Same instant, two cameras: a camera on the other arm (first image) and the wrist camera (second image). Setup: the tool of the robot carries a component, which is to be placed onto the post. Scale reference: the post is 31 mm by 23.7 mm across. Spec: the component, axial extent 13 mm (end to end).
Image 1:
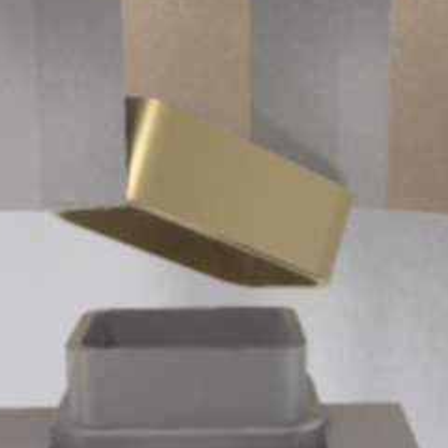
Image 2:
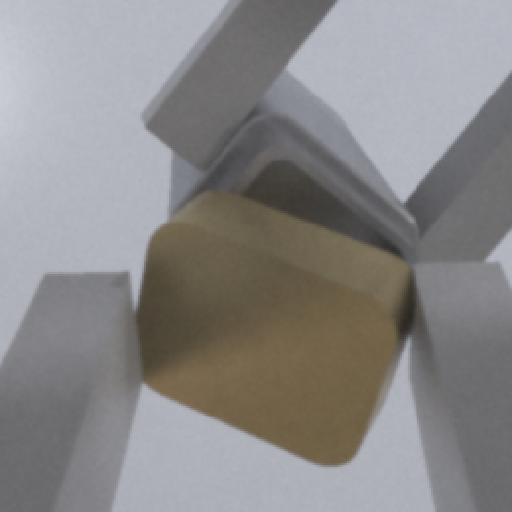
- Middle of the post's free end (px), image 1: (187, 326)
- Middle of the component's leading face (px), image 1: (185, 249)
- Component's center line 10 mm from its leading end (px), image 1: (205, 180)
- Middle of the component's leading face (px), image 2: (287, 306)
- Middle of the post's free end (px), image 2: (302, 257)
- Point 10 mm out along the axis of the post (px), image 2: (310, 281)
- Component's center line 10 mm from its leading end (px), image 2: (261, 338)
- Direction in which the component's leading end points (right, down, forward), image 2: [0.38, -0.40, 0.83]
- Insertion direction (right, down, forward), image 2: [-0.07, -0.36, 0.93]
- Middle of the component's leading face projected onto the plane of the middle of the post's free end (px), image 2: (281, 282)
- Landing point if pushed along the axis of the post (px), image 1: (187, 317)
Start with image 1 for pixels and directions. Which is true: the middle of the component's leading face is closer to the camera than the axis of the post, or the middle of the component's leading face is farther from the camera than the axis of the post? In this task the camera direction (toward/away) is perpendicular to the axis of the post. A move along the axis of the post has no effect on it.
Farther
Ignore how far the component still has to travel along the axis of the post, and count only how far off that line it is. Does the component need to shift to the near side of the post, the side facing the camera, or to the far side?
near
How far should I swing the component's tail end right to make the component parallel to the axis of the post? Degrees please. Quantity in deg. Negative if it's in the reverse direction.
-18
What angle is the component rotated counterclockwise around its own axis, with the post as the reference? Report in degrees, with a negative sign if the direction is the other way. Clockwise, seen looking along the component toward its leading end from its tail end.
26
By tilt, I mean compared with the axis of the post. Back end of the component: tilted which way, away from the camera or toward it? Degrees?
Away from the camera, 21°
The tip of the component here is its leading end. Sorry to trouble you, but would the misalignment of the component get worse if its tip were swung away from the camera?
No
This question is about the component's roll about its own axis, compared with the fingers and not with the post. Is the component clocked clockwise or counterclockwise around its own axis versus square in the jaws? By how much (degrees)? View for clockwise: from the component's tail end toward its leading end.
15° clockwise
